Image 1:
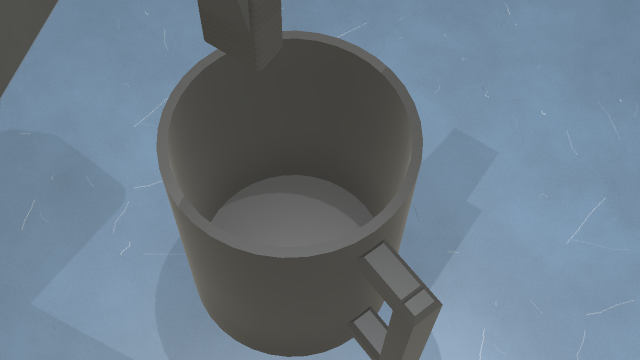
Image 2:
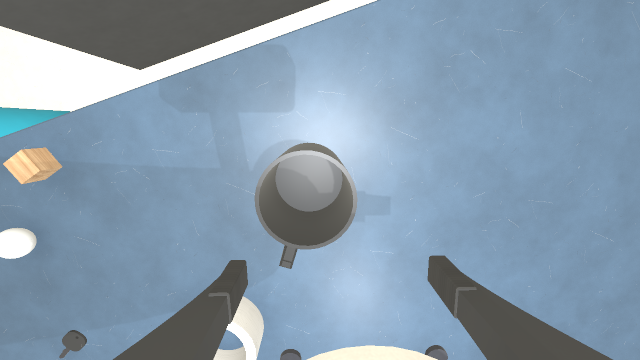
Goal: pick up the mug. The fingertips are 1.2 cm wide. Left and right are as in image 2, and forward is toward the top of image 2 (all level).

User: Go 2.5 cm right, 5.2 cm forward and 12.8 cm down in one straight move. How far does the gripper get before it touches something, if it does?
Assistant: About 11.1 cm
